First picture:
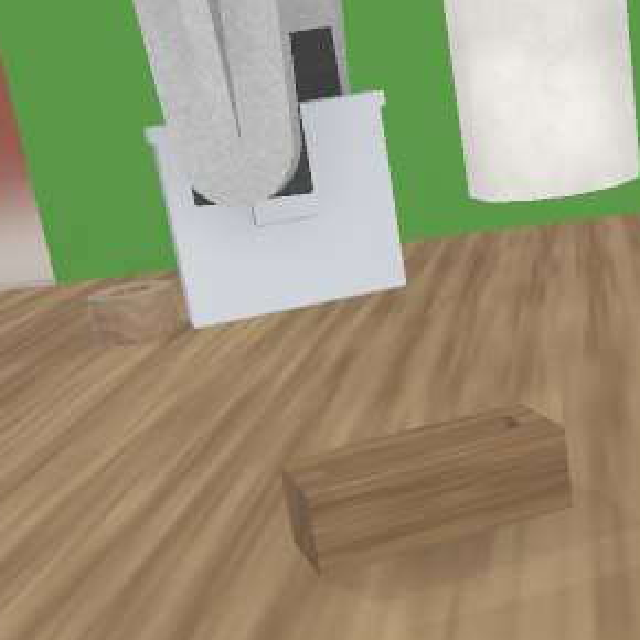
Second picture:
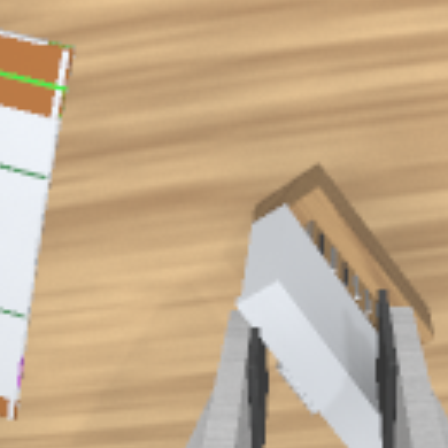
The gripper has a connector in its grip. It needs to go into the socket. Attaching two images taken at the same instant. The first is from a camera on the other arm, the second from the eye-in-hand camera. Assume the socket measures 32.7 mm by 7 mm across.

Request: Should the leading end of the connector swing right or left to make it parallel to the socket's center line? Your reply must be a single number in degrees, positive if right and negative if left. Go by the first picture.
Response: 0

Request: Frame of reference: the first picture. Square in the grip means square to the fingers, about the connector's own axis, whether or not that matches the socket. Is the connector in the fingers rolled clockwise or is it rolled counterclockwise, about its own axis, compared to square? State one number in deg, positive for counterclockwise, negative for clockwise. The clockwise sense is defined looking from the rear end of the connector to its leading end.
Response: +32
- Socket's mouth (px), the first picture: (420, 444)
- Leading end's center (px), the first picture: (298, 303)
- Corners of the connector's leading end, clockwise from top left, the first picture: (189, 321), (394, 279), (406, 286), (194, 329)
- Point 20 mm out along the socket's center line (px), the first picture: (401, 321)
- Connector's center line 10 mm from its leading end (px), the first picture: (286, 238)
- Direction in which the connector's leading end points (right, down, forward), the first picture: [0.14, 0.94, 0.31]
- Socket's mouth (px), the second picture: (346, 287)
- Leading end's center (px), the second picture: (321, 285)
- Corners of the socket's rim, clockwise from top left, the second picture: (284, 237), (313, 219), (404, 334), (376, 351)
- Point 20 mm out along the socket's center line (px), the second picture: (349, 339)
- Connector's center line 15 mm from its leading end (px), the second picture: (321, 330)
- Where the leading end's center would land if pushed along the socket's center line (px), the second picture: (320, 224)
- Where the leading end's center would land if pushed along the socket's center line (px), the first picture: (326, 459)
